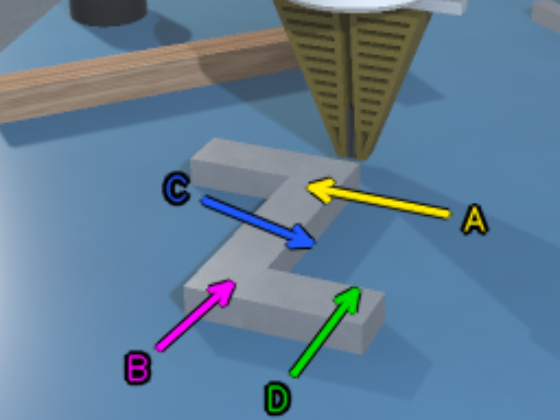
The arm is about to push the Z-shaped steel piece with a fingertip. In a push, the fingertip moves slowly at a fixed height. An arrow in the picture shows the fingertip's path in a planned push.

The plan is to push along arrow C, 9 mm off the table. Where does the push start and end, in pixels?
From [205, 200] to [309, 242]

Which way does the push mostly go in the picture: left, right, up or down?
right

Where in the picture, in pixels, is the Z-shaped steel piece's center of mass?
[279, 233]

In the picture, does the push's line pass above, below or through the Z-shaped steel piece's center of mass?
Through it

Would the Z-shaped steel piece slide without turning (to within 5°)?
Yes
